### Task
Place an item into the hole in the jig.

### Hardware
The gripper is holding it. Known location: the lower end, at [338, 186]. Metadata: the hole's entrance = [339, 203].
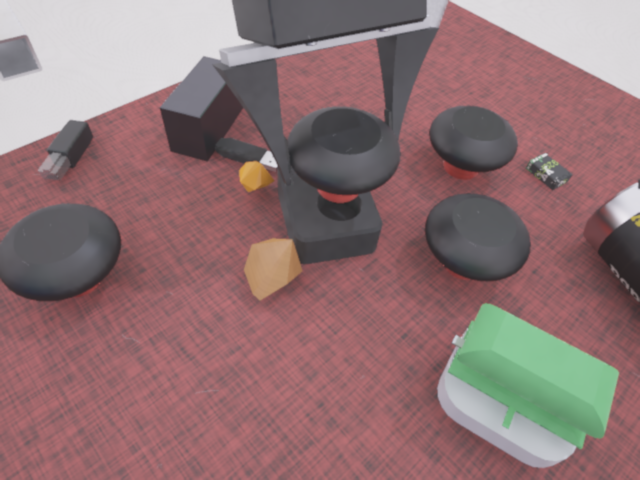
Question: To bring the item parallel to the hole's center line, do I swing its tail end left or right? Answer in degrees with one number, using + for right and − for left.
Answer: 0

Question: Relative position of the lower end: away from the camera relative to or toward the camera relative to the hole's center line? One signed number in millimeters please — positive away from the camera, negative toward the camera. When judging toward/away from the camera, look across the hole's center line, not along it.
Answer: -2

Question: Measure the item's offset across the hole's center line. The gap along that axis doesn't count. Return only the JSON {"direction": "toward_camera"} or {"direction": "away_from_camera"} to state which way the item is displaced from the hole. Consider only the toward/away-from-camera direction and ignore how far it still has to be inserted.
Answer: {"direction": "toward_camera"}
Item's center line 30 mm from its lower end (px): [344, 143]
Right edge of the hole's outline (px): [362, 206]
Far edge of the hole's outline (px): [341, 187]
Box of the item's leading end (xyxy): [316, 170, 360, 202]
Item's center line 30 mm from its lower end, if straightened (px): [344, 143]
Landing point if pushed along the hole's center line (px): [335, 205]
